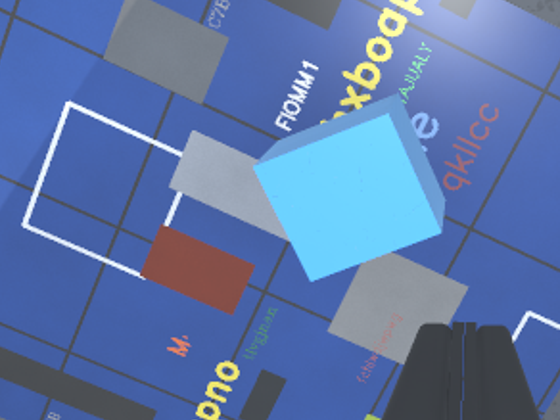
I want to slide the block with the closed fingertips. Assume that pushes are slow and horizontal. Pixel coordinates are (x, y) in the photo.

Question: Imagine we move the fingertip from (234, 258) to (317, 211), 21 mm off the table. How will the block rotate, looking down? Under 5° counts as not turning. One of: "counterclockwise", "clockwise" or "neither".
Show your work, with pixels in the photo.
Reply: In the photo, it goes mostly right.
The center of mass is at (355, 184). Projected to the push's height, it's at (352, 192).
The push's line passes through the center of mass.
Pushing right, through the center of mass, slides it with almost no turn.
Answer: neither
